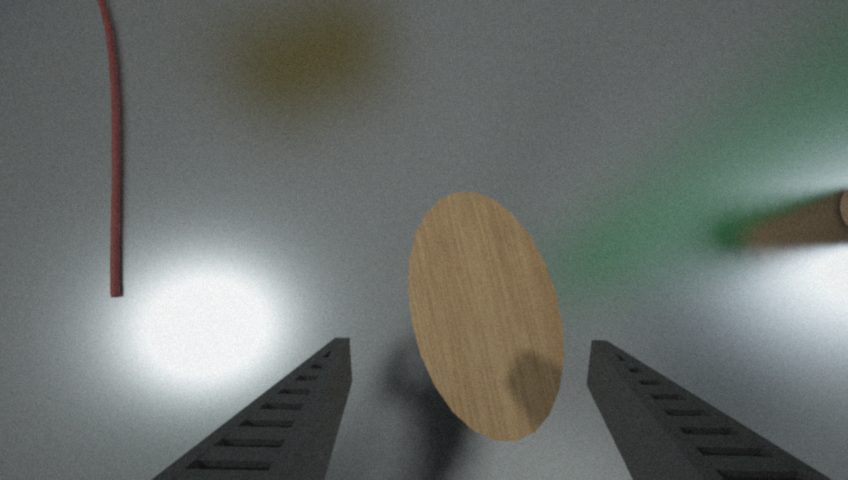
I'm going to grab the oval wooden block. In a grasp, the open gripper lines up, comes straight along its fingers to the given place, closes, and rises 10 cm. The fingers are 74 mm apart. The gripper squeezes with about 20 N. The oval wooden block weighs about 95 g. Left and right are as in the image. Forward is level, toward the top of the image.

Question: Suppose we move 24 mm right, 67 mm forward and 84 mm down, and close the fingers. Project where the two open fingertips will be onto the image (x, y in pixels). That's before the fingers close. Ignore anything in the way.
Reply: (430, 225) and (568, 226)

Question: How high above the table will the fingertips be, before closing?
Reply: 15 mm

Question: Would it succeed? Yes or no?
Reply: No
